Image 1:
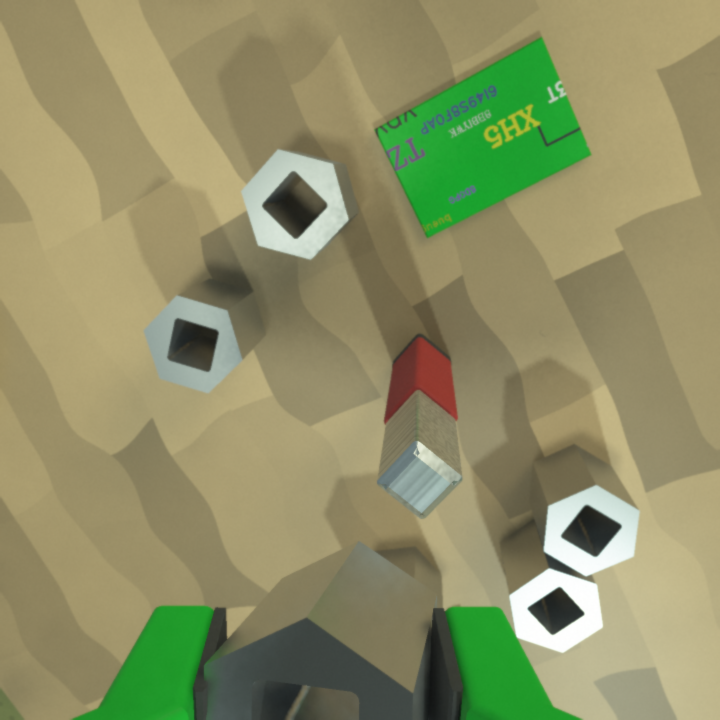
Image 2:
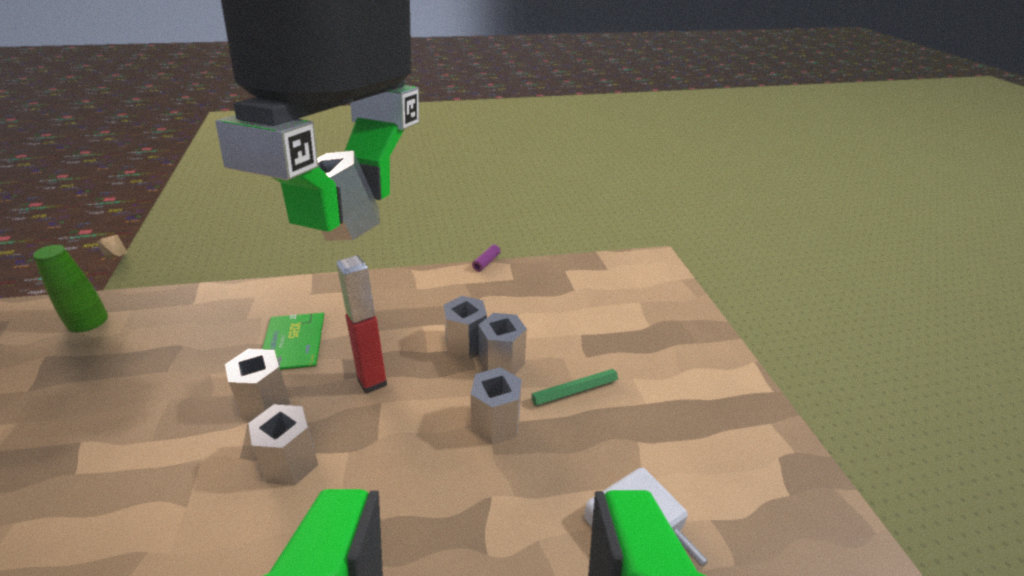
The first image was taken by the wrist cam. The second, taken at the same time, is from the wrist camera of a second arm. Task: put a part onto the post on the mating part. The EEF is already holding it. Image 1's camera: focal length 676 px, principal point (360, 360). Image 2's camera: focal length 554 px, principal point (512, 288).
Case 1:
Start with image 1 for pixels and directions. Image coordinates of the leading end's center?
(357, 630)

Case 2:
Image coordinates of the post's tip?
(419, 485)

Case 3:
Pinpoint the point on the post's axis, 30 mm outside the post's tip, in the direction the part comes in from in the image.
(417, 572)

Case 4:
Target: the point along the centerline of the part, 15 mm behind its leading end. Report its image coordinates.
(334, 675)

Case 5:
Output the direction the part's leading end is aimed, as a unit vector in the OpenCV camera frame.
[0.20, -0.04, 0.98]

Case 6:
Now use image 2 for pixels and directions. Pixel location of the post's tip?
(351, 261)

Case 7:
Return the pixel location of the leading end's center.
(353, 224)

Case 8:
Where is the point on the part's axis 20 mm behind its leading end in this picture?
(335, 187)

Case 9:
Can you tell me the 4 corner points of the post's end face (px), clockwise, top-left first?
(338, 260), (357, 254), (364, 263), (345, 269)

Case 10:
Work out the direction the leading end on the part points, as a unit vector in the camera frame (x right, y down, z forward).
[0.23, 0.76, 0.61]

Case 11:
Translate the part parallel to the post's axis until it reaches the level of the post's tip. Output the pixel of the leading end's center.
(362, 276)

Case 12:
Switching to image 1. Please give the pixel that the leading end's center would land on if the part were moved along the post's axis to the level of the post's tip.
(371, 534)

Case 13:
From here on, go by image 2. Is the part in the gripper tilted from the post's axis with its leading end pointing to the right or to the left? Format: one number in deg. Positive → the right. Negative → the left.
15

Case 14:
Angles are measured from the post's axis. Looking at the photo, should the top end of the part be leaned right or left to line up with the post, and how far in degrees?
Right, 15°

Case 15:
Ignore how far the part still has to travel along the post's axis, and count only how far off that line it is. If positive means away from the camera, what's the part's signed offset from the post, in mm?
-14.5 mm

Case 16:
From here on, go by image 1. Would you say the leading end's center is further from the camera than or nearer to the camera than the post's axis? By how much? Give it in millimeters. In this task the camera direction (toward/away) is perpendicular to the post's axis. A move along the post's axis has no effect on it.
12.2 mm further

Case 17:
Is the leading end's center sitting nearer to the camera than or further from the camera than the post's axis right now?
further
